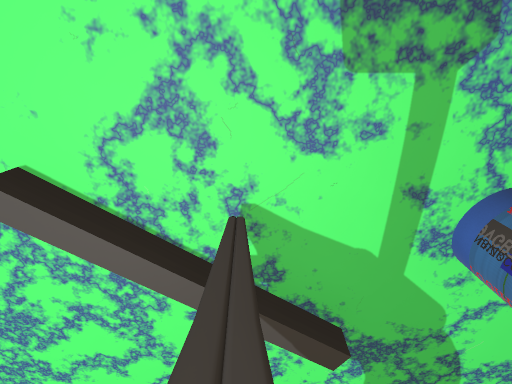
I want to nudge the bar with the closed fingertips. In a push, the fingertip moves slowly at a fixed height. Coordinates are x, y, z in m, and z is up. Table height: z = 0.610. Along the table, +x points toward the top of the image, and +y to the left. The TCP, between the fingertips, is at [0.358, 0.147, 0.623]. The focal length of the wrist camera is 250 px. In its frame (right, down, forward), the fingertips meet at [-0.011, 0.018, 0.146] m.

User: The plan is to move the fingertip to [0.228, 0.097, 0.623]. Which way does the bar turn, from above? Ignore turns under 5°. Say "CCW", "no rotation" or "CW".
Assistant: CW
